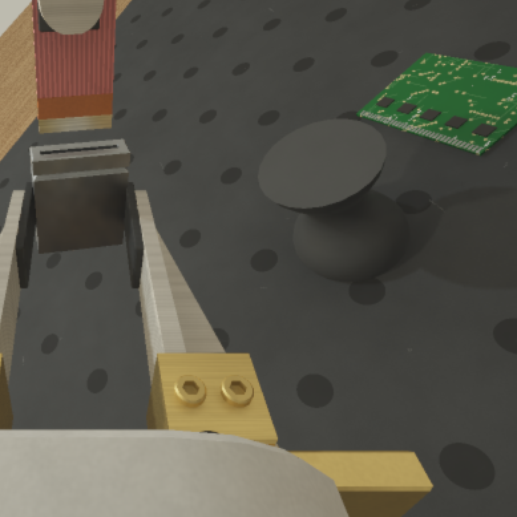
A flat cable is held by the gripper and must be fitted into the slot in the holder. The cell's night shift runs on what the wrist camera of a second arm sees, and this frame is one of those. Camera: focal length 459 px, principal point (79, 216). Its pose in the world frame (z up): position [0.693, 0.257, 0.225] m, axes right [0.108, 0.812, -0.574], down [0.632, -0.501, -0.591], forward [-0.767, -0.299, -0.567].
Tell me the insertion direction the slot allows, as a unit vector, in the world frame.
[0.00, -0.58, -0.81]
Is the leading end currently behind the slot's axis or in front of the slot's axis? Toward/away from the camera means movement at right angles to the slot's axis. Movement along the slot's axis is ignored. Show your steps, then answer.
Leading end at (75, 130), slot at (79, 148)
Gap along the axis ≈ 3.2 mm
Pushed straight in, it lands at (75, 140)
Its miss has a component of 8.8 px away from the viewer
Scale that way ≈ 1.82 px/mm
Offset = 8.8 / 1.82 = 4.8 mm
=> behind
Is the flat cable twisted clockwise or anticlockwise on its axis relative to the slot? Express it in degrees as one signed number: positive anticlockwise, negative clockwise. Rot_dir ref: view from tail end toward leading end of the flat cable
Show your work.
Across its leading end, its midline runs from (39, 133) to (110, 127)
Matched to the slot, that would run from (39, 132) to (111, 127)
So it's rolled about 1° anticlockwise
=> 1
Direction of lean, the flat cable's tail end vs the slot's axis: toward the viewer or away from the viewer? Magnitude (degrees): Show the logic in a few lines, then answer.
If it were straight, the flat cable would be seen about 61° from end-on
It's seen about 67° from end-on
Its tail end leans 67 - 61 = 6° away from the viewer, so its leading end points toward the viewer
=> away, 6°
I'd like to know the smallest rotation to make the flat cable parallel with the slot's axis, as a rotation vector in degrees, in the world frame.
[0, 5, -3]
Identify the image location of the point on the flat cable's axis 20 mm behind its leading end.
(75, 57)
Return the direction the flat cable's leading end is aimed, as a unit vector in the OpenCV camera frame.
[0.00, 0.83, 0.55]
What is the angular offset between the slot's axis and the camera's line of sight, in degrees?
59°
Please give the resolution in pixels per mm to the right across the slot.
3.6
